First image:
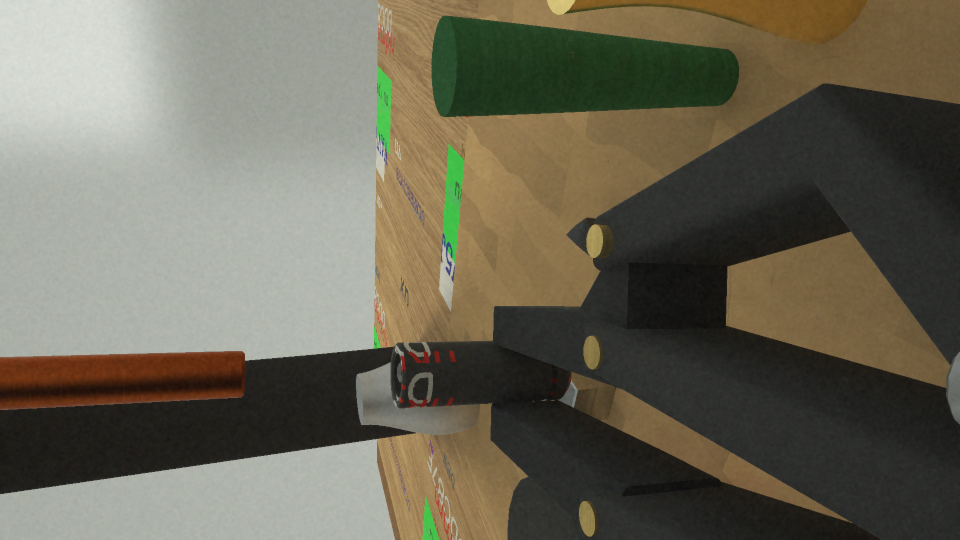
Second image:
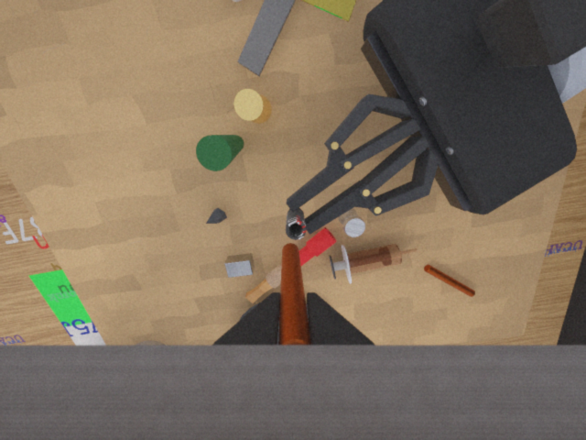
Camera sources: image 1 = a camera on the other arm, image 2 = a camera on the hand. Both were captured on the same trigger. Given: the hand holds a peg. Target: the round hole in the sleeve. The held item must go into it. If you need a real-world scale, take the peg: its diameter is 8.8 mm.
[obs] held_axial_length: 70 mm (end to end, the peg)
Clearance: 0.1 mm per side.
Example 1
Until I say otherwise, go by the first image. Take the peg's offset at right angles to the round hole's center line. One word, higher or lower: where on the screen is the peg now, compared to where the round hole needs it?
higher

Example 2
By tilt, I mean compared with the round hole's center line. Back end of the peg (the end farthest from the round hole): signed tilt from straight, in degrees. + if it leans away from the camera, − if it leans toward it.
-2°

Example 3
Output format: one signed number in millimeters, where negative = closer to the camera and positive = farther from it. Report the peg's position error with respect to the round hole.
3.0
